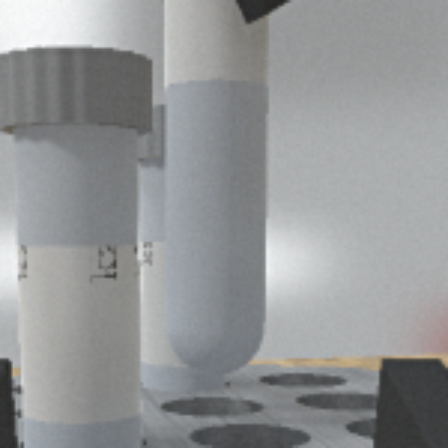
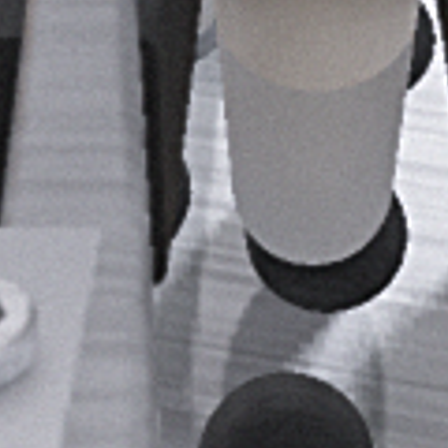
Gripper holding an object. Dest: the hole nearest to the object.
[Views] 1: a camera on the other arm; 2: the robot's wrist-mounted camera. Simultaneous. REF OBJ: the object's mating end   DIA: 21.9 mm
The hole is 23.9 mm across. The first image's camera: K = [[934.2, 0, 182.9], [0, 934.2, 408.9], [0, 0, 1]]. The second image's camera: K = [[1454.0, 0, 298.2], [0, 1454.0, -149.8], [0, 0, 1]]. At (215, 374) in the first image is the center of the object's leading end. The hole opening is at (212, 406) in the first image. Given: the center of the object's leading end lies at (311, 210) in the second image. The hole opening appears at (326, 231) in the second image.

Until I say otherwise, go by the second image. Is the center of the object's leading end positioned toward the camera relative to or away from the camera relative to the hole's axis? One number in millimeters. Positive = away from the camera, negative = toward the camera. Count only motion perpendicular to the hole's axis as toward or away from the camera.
0.1
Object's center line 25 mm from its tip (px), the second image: (313, 137)
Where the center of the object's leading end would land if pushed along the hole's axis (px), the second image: (311, 230)
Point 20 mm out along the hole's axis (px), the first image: (212, 318)
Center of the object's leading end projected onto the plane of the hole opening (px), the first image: (215, 408)
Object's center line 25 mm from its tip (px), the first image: (215, 261)
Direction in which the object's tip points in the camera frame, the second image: [0.00, 0.57, 0.82]
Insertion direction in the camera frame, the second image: [0.00, 0.57, 0.82]
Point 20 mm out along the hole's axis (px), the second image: (328, 177)
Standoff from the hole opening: 7.8 mm
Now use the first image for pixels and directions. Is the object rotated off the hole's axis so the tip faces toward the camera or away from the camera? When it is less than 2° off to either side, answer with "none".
none
